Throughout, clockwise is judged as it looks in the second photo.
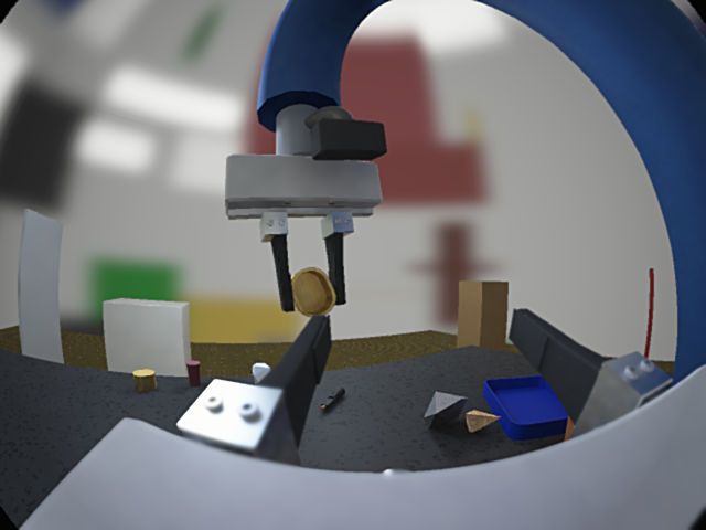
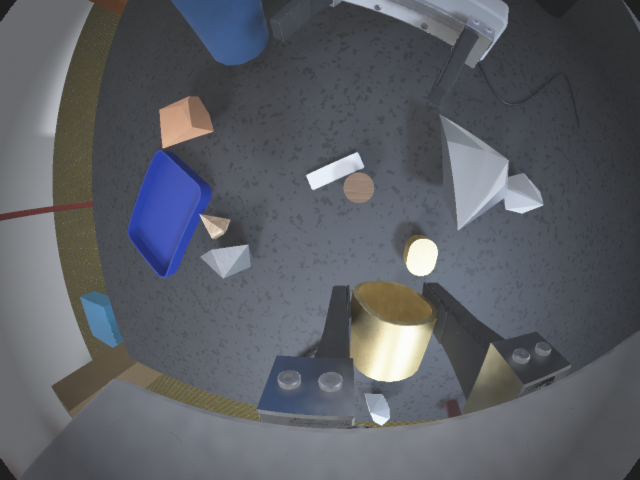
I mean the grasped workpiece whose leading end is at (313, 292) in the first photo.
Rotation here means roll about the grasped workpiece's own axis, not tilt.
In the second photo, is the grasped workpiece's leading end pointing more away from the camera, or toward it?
toward

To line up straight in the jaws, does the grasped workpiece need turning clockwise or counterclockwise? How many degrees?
clockwise, 19°

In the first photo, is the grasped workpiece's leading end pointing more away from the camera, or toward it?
toward
